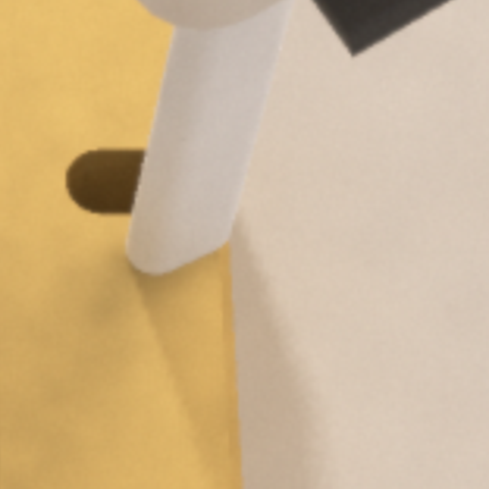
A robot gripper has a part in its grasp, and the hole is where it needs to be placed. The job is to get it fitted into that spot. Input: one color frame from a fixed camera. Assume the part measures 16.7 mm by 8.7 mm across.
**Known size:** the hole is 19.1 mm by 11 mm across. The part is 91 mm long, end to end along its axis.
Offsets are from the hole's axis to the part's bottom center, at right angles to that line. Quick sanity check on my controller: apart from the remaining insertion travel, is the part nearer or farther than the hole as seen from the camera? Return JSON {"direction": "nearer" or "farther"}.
{"direction": "nearer"}
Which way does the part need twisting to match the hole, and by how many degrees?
Clockwise, 28°
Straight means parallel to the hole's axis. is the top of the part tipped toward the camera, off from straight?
no
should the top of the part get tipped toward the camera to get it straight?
yes
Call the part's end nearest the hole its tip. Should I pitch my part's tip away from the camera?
Yes.
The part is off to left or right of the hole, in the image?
Right
